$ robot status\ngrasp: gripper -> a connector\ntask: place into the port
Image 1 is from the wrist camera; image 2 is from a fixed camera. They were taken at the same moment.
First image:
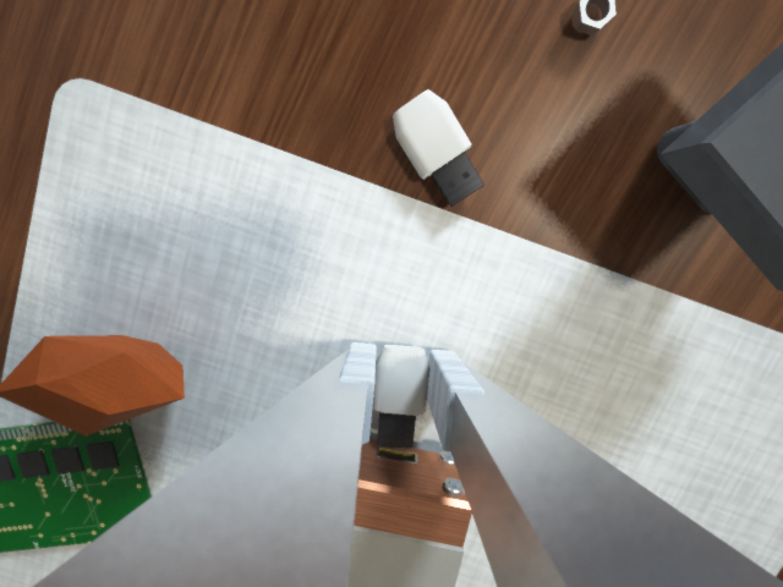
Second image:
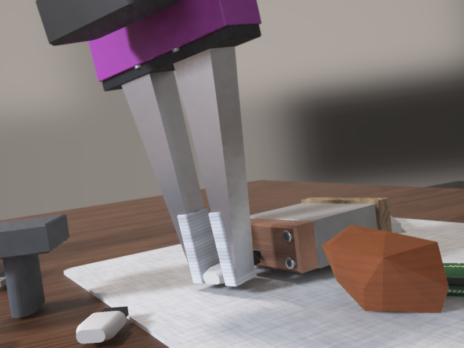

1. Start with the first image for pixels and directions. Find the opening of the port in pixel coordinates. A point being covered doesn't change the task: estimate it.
(397, 454)

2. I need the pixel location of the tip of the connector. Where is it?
(394, 444)

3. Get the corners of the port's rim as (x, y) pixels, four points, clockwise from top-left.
(379, 447), (415, 454), (415, 462), (378, 455)

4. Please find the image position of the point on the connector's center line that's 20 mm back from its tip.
(400, 386)

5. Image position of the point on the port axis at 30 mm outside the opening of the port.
(415, 370)

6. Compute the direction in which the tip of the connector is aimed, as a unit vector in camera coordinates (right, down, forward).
[-0.10, 0.99, 0.09]

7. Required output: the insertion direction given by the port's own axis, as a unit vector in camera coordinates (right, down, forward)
[-0.19, 0.96, 0.18]

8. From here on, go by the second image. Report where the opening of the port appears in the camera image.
(253, 254)

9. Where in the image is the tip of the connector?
(252, 258)

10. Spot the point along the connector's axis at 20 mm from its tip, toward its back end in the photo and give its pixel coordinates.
(228, 270)

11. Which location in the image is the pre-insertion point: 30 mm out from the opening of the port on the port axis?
(212, 266)

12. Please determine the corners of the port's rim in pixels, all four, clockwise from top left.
(246, 249), (260, 251), (261, 259), (247, 257)

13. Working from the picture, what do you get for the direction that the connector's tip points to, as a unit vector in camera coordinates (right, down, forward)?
[0.70, -0.22, 0.68]

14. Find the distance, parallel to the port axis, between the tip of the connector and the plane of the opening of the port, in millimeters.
2.4 mm

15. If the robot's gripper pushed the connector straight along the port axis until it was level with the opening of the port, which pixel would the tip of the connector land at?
(255, 257)

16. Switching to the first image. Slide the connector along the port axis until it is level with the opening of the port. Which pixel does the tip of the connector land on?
(393, 450)

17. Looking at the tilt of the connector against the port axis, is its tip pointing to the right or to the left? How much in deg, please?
Right, 6.2°

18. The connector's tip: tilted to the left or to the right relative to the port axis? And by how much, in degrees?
Right, 6.2°

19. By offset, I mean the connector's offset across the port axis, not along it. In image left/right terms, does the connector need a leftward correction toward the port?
No

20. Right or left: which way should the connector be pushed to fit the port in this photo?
It should be pushed to the right.

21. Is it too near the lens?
No

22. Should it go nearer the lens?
Yes

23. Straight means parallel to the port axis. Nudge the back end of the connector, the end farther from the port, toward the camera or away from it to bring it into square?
Toward the camera

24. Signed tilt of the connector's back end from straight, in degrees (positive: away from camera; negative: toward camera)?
+4.9°

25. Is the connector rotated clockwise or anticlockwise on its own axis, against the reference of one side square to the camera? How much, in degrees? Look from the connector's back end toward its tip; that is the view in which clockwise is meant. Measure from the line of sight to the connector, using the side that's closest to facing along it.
Anticlockwise, 4.5°

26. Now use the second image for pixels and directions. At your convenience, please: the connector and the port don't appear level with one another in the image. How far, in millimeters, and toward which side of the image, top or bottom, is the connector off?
Toward the bottom, 2.1 mm

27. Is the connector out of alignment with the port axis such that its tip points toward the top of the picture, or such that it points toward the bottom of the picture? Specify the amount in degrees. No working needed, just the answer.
Up, 6.7°

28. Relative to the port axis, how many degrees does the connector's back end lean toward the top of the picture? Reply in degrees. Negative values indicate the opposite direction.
-6.7
